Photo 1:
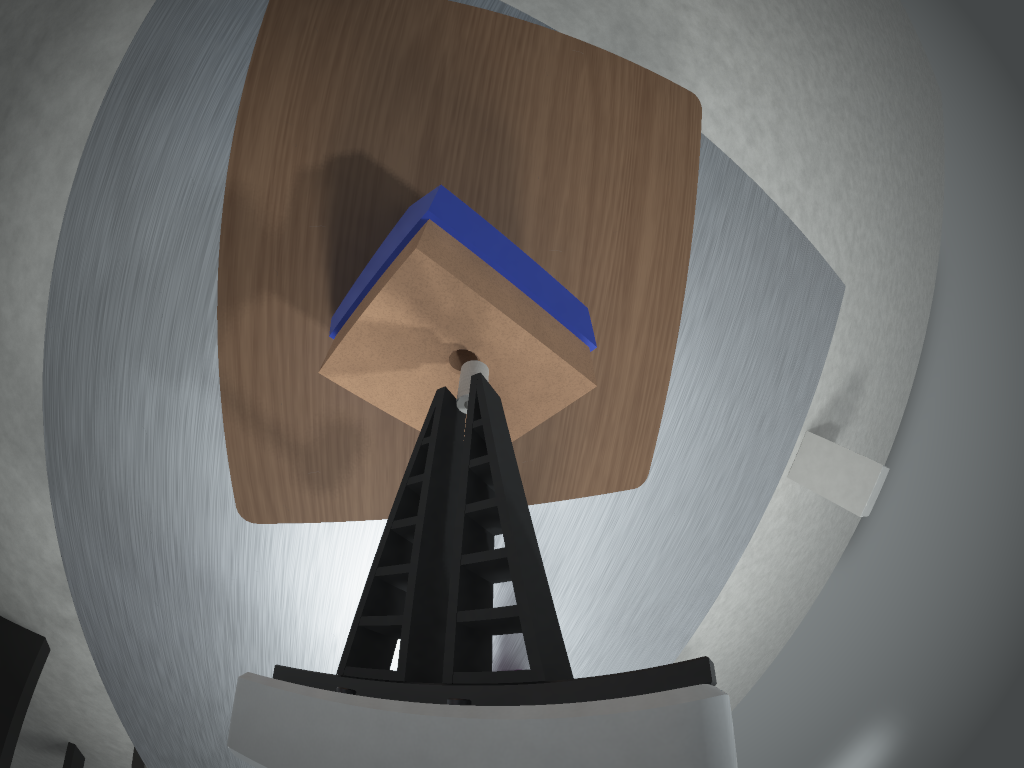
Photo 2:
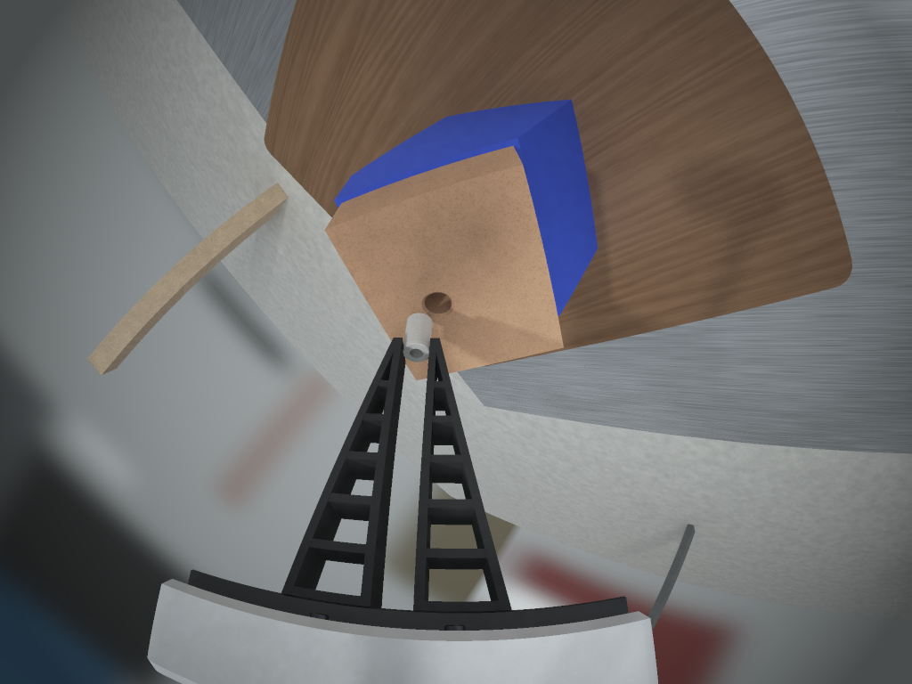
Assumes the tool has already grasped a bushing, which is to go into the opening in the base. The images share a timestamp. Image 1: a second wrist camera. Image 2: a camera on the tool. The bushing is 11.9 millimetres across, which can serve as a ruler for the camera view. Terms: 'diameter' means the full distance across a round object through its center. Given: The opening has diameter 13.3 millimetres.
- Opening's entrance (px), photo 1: [463, 362]
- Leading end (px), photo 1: [474, 370]
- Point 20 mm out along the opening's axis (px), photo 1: [458, 394]
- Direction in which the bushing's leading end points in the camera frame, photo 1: [0.01, -0.69, 0.72]
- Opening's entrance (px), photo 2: [438, 304]
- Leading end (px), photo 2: [419, 322]
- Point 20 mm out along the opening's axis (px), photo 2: [436, 333]
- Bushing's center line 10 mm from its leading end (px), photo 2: [418, 337]
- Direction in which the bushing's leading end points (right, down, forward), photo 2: [0.00, -0.70, 0.71]
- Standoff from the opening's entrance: 11.2 mm
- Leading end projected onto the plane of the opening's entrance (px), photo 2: [421, 307]
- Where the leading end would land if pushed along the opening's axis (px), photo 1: [476, 353]

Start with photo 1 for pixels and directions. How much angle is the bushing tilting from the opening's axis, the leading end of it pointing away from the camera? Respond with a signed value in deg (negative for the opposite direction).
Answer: 0

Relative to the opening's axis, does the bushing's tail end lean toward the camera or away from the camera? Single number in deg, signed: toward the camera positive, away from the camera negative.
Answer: 0

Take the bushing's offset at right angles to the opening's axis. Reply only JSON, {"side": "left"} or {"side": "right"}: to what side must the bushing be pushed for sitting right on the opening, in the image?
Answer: {"side": "left"}

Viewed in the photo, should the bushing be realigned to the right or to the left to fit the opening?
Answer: Left

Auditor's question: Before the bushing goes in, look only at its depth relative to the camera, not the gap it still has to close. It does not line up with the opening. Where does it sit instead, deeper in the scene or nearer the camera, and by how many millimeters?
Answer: Nearer the camera, 6.1 mm
